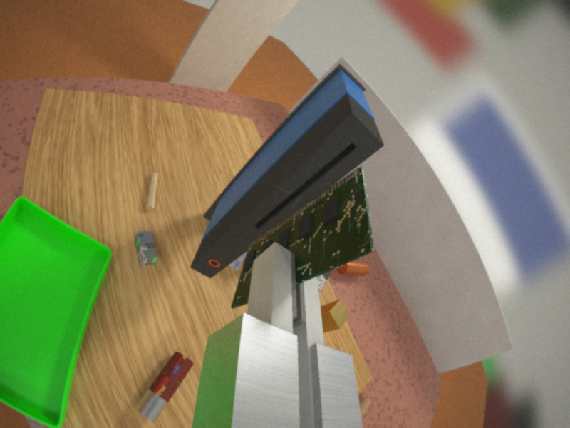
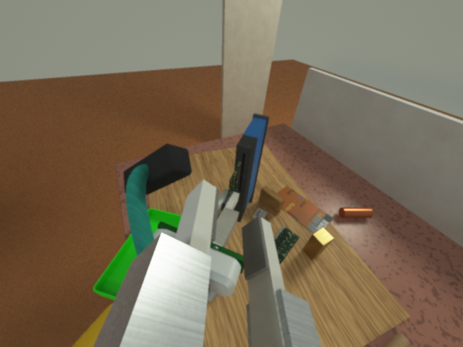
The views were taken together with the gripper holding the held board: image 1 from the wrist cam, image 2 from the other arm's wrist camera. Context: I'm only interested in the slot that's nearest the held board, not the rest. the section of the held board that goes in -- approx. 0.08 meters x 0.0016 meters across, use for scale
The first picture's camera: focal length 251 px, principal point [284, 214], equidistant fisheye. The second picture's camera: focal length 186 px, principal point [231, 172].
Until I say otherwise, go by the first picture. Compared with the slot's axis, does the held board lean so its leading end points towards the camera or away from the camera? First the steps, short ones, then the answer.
If it were straight, the held board would be seen about 44° from end-on
It's seen about 46° from end-on
Its back end leans 46 - 44 = 2° away from the camera, so its leading end points towards the camera
So: towards
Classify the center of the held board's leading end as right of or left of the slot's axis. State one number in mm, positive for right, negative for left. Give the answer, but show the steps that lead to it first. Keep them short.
Leading end at [296, 212], slot at [297, 193]
Gap along the axis ≈ 17.4 mm
Pushed straight in, it lands at [299, 190]
Its miss has a component of 2.0 px right
Scale that way ≈ 1.87 px/mm
Offset = 2.0 / 1.87 = 1.1 mm
So: 1.1
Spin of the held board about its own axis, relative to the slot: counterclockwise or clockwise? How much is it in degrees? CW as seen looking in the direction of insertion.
clockwise, 2 degrees
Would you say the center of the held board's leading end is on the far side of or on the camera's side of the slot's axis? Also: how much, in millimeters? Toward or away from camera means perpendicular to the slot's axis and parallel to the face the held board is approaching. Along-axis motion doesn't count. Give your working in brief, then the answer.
The first picture: leading end at [296, 212], slot at [297, 193]
The second picture: leading end at [237, 180], slot at [241, 174]
Let g be the gap along the axis, d the offset away from the first picture's camera, and s the offset to the right in the first picture
s ≈ 1.0 mm
In the first picture it looks 9.3 mm out along the axis: 0.64 g + 0.77 d = 9.3
In the second picture it looks -1.0 mm across the axis (right is positive): 0.74 d + 0.67 s = -1.0
Solving: g = 17.2 mm, d = -2.3 mm
So: camera's side, 2.3 mm
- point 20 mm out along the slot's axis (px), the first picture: [292, 219]
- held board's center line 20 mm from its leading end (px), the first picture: [290, 246]
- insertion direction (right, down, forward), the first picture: [0.14, -0.69, 0.71]
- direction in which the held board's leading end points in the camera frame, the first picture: [0.15, -0.71, 0.69]
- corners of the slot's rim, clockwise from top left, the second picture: [242, 153], [245, 154], [240, 191], [238, 190]
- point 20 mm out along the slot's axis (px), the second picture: [237, 182]
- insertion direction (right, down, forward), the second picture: [0.35, -0.62, 0.70]
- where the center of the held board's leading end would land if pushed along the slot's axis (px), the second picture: [241, 173]
